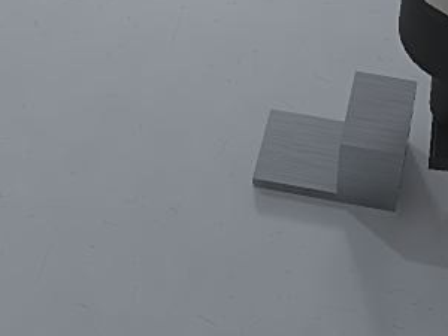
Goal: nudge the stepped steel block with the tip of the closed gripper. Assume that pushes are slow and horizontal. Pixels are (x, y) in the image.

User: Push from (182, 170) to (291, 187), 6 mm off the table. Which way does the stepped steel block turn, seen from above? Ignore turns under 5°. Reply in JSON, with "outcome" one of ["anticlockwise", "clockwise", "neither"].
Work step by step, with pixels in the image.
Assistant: In the image, it goes mostly right.
The center of mass is at (362, 144). Projected to the push's height, it's at (360, 164).
The push's line passes below the center of mass.
Pushing right, below the center of mass, turns it counterclockwise.
Answer: {"outcome": "anticlockwise"}
